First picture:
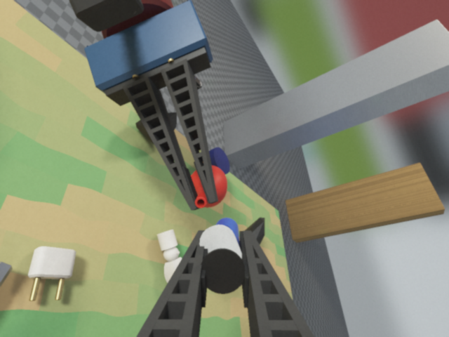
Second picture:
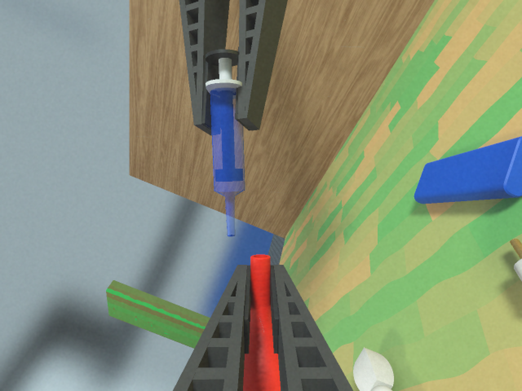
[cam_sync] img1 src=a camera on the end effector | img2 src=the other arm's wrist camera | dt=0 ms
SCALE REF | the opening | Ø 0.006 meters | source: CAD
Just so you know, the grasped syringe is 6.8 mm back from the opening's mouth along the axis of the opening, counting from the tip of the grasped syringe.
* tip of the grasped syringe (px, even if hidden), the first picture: (227, 221)
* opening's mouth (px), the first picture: (200, 202)
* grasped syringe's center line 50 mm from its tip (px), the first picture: (225, 242)
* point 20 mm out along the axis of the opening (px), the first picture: (197, 210)
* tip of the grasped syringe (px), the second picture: (231, 235)
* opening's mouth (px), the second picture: (260, 256)
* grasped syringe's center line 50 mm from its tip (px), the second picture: (227, 137)
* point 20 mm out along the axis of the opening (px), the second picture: (260, 211)
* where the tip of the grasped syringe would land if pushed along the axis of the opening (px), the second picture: (231, 248)
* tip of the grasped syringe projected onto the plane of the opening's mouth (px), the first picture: (227, 218)
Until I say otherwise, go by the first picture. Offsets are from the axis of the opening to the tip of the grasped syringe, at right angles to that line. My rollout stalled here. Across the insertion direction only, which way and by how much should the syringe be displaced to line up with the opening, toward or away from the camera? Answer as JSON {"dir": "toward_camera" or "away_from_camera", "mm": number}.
{"dir": "toward_camera", "mm": 8.0}
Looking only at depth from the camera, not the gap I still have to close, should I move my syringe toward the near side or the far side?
Toward the near side.
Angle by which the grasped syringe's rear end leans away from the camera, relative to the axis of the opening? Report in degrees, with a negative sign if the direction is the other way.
-5.4
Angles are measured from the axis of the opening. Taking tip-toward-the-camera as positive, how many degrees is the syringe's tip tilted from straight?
-5.4 degrees
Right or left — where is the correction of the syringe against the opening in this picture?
Left
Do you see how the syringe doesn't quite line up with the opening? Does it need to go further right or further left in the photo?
It needs to go further left.
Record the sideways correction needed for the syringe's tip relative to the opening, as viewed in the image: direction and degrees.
Left, 2.1°
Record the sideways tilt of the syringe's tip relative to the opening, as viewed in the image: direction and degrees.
Right, 2.1°
